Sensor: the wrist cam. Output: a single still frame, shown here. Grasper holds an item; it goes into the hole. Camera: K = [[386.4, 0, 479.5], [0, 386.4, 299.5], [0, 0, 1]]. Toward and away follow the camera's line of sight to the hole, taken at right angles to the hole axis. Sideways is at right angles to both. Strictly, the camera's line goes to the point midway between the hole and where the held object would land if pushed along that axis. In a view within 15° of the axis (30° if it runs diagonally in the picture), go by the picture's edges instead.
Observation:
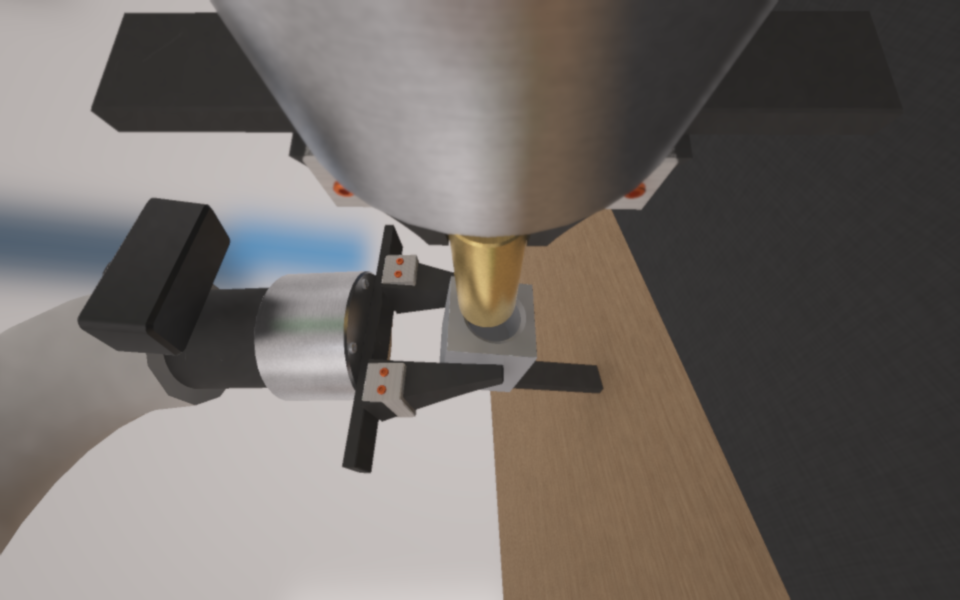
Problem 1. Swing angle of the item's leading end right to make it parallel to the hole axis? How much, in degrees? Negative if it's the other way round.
-8
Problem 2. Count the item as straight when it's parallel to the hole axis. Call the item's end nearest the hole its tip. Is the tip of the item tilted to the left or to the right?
The tip is tilted to the right.
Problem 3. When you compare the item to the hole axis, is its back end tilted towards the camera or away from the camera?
towards
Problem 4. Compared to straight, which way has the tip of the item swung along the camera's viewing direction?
Away from the camera
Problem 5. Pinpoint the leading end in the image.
(487, 300)
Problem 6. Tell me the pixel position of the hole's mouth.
(494, 314)
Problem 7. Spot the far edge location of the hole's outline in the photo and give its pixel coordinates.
(503, 292)
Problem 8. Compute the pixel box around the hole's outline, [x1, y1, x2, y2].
[467, 290, 521, 339]
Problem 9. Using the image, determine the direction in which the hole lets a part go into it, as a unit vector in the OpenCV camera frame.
[-0.17, 0.49, 0.85]
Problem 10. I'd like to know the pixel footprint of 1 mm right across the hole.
2.1
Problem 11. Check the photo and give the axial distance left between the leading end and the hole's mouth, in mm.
9.2
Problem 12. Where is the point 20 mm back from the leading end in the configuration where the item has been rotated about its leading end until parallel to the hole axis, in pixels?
(496, 276)
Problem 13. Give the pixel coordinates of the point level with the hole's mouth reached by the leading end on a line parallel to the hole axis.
(483, 310)
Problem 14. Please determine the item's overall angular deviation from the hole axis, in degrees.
11
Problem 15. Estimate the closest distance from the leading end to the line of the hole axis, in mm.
5.7
